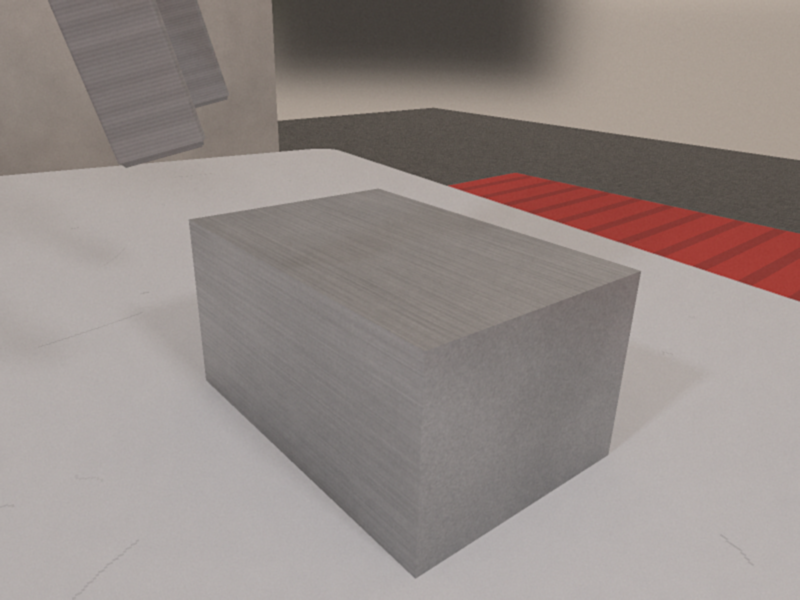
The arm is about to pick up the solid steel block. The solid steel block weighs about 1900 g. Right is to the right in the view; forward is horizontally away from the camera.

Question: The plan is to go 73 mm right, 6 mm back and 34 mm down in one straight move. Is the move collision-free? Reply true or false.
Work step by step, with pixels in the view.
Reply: Path of the gripper's tip: (189, 124) to (526, 292)
Height above the table: 72 mm to 38 mm
After 58 mm, a finger hits the solid steel block at (450, 321).
Answer: false
